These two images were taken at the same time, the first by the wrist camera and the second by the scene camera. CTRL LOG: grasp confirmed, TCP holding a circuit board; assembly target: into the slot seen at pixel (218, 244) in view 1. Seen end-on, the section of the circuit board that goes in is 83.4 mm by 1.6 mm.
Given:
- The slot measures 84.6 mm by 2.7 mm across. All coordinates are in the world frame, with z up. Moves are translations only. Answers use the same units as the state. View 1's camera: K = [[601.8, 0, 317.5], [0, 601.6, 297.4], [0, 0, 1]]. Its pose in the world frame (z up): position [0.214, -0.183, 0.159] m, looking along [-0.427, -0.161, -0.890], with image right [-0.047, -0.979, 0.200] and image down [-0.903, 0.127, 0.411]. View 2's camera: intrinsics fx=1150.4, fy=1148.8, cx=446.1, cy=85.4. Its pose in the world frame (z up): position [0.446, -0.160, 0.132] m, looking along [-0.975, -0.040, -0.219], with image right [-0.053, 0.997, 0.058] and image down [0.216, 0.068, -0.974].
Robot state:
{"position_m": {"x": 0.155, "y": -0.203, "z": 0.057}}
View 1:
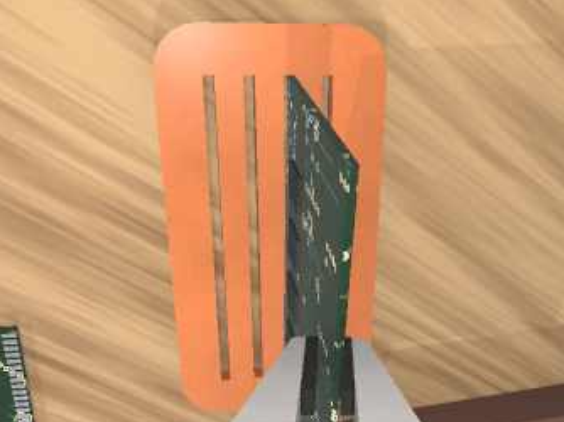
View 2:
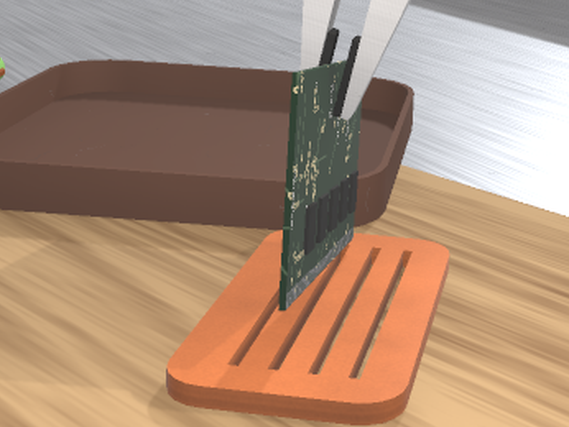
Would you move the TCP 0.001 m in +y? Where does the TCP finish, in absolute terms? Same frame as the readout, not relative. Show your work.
Now at {"x": 0.155, "y": -0.203, "z": 0.057}
Move by {"x": 0.000, "y": 0.001, "z": 0.000}
x: 0.155 + 0.000 = 0.155
y: -0.203 + 0.001 = -0.202
z: 0.057 + 0.000 = 0.057
Answer: {"x": 0.155, "y": -0.202, "z": 0.057}
